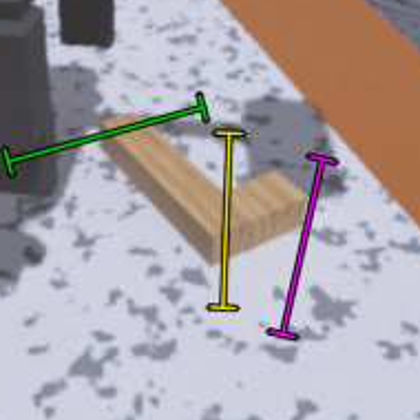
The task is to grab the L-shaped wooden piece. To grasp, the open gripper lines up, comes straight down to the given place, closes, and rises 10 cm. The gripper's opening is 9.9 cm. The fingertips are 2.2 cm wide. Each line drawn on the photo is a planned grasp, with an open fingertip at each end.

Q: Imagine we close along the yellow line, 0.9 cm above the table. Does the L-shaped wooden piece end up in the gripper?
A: Yes.
